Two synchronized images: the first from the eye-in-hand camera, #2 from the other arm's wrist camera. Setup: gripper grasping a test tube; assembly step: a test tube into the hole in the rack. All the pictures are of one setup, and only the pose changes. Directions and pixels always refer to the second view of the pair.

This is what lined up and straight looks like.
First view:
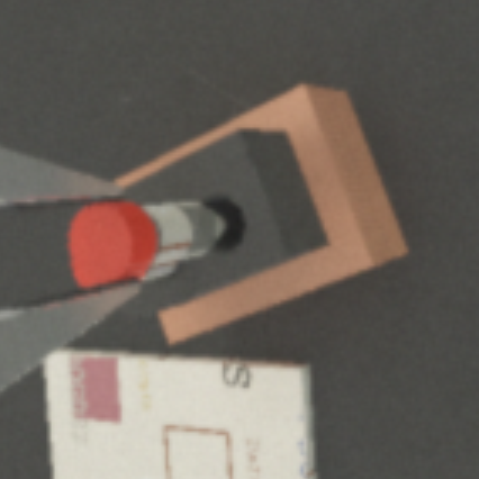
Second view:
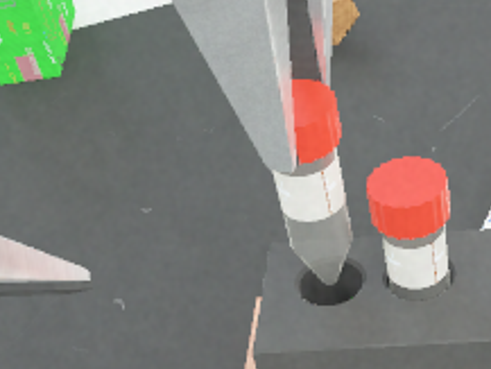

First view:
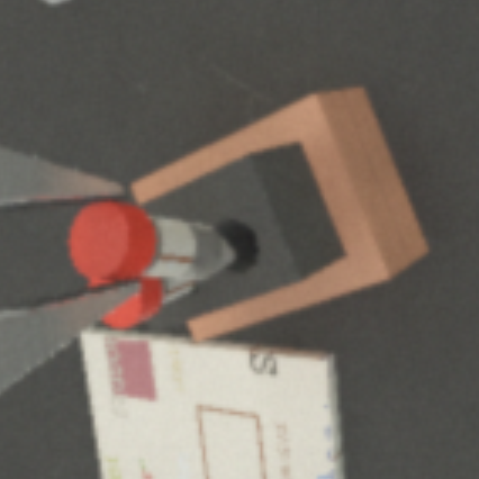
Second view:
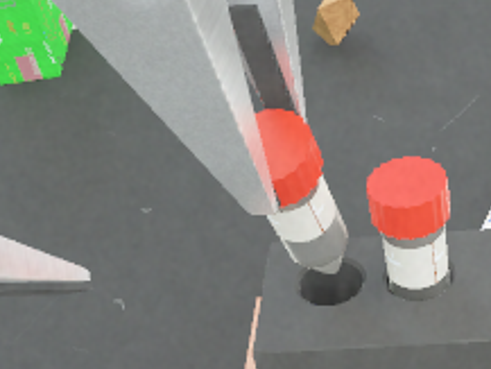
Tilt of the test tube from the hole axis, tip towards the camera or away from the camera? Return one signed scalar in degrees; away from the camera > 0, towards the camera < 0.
16
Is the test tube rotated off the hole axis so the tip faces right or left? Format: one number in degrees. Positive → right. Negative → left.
9
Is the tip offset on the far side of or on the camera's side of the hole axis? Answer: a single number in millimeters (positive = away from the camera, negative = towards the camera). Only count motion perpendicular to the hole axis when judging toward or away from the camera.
1.4
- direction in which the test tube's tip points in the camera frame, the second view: [0.20, 0.40, 0.89]

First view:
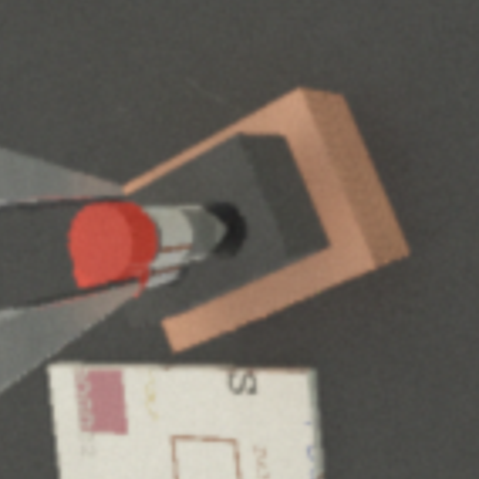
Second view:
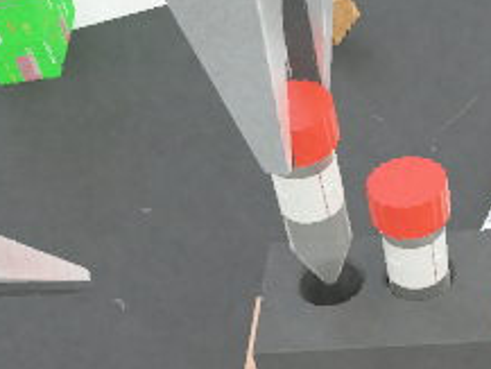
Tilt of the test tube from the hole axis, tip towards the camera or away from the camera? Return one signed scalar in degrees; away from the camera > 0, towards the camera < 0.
2
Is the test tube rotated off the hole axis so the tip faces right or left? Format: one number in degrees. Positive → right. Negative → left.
1
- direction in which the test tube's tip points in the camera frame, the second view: [0.12, 0.64, 0.76]

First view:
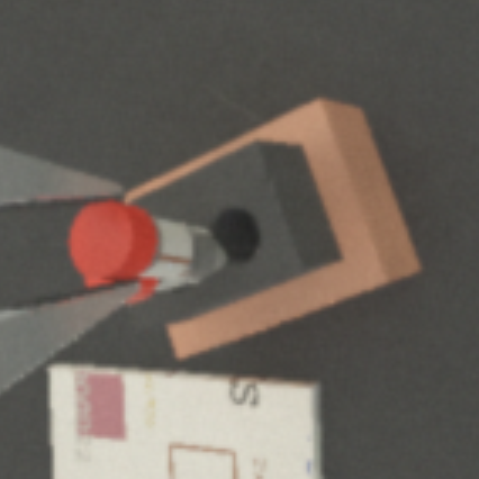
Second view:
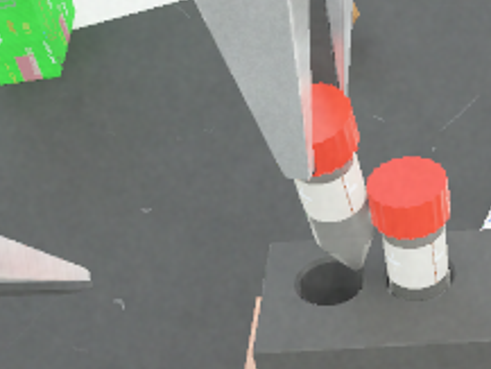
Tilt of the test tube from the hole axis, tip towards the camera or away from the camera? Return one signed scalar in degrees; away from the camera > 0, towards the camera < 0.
9
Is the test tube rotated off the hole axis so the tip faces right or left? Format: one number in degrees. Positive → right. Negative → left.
5
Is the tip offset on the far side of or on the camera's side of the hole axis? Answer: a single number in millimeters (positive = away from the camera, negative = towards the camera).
3.3
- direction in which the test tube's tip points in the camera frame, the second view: [0.16, 0.53, 0.83]
